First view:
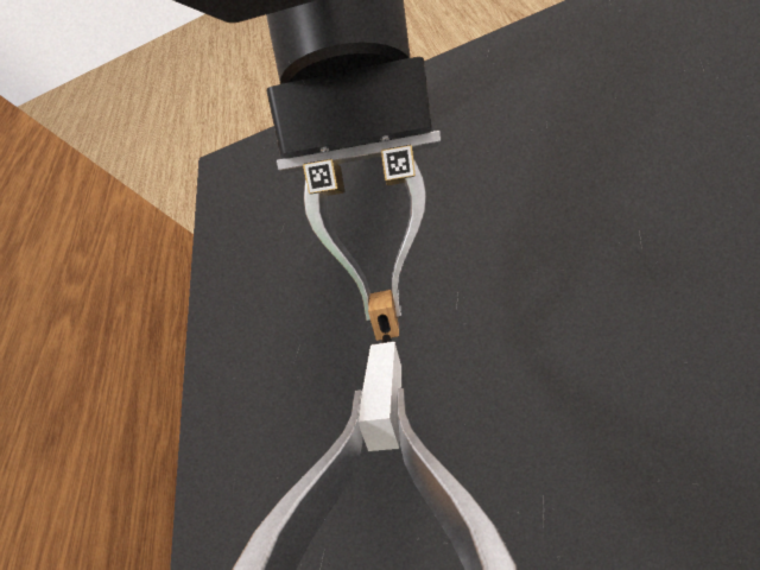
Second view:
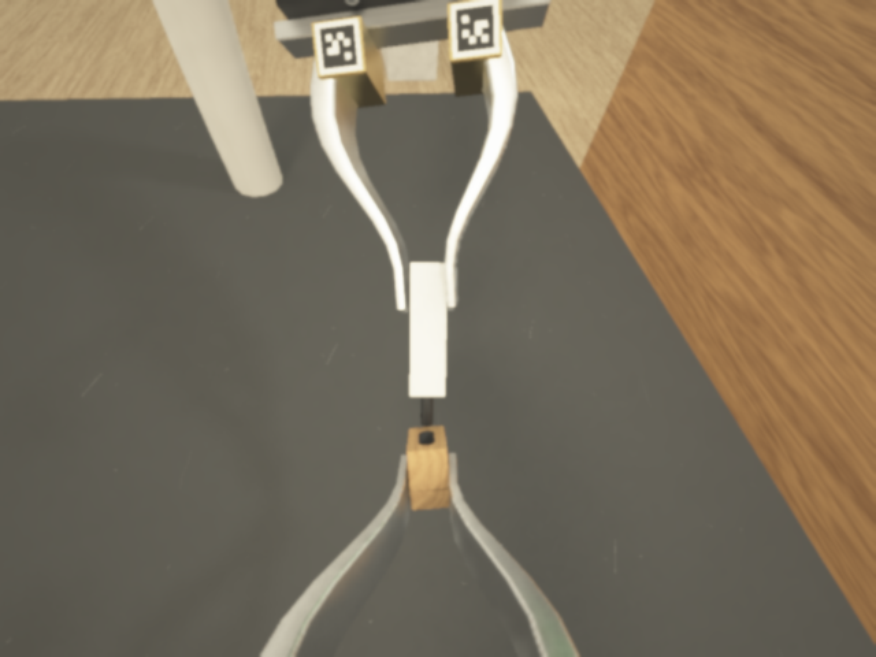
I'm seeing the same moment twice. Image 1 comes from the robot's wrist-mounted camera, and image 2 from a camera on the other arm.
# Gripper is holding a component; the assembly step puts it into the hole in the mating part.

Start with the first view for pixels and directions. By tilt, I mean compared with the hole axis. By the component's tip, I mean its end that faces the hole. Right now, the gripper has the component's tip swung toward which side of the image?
Right
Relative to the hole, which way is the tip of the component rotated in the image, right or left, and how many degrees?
Right, 4 degrees
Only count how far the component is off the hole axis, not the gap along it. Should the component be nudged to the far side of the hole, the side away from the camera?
No
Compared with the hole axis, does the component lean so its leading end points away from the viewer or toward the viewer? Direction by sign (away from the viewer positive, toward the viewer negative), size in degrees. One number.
-1
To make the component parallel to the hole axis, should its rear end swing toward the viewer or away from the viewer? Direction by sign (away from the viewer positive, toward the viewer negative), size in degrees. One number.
-1
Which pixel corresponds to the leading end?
(387, 341)
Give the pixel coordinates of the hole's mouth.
(384, 323)
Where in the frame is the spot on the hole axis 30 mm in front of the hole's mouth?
(384, 353)
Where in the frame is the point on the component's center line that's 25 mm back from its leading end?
(385, 368)
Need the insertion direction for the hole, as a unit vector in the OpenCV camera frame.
[0.01, -0.42, 0.91]
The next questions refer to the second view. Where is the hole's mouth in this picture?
(426, 437)
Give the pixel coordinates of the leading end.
(426, 421)
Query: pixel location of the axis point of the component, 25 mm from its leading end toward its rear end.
(427, 365)
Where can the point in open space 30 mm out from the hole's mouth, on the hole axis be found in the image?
(421, 365)
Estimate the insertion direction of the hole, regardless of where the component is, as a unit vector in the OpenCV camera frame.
[0.06, 0.99, 0.12]
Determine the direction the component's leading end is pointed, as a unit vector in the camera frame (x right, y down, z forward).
[-0.02, 0.99, 0.12]
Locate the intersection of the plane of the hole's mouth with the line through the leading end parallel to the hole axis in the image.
(426, 425)
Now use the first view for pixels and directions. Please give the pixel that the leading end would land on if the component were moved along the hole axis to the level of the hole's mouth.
(387, 340)
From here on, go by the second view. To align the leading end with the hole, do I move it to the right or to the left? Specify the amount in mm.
0 mm
